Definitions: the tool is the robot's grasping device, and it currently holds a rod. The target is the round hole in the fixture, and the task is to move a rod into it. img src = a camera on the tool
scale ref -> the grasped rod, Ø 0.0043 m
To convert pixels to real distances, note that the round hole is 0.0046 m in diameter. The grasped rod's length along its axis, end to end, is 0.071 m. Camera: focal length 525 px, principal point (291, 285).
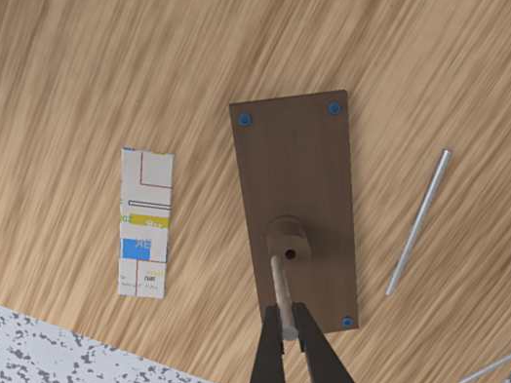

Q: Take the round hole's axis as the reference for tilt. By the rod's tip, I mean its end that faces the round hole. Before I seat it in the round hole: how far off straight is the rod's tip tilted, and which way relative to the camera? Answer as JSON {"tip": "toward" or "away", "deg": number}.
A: {"tip": "away", "deg": 9}

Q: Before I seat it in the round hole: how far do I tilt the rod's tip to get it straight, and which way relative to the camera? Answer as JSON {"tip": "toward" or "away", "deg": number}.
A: {"tip": "toward", "deg": 9}

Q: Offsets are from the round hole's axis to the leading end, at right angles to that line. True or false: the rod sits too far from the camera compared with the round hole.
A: False

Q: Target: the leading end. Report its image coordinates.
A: (276, 260)

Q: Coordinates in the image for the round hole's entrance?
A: (290, 254)

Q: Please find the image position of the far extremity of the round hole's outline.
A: (291, 259)

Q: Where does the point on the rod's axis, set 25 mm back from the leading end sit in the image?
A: (280, 280)

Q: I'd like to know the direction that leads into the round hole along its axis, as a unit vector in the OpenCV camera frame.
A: [-0.11, -0.46, 0.88]

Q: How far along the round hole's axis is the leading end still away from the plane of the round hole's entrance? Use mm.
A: 5 mm

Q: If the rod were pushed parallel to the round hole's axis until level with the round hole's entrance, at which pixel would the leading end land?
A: (275, 255)
